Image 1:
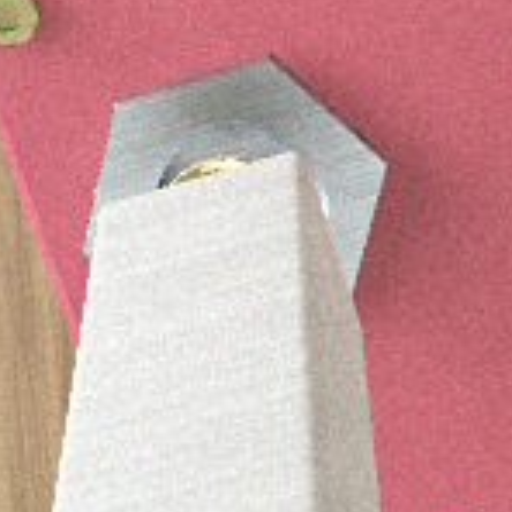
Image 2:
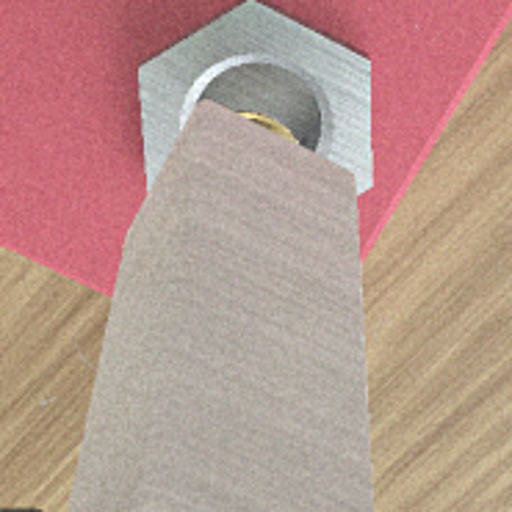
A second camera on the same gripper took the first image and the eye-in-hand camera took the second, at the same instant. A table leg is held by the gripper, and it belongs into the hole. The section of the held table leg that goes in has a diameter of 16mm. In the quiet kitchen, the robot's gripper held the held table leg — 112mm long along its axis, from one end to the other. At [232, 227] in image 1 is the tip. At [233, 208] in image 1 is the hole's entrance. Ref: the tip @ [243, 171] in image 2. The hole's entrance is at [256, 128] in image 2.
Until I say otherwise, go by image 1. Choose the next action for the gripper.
Shift the table leg 2 mm away from the camera. Then guide it straight in.
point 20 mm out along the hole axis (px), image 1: [232, 278]
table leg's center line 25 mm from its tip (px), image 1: [230, 325]
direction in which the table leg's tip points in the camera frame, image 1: [-0.01, -0.33, 0.94]
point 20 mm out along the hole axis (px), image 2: [253, 183]
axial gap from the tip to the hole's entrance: 12 mm
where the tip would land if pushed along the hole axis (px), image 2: [245, 140]
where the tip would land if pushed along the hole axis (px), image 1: [232, 189]
